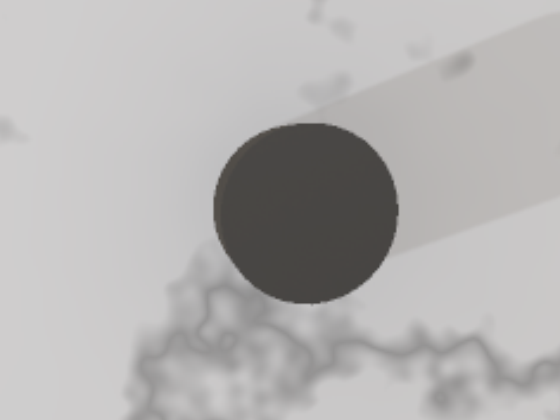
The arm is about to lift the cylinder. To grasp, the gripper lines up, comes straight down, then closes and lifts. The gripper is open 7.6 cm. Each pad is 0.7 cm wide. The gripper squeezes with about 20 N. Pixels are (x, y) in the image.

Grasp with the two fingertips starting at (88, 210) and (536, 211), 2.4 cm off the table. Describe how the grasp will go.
It's held firmly, and lifts cleanly.
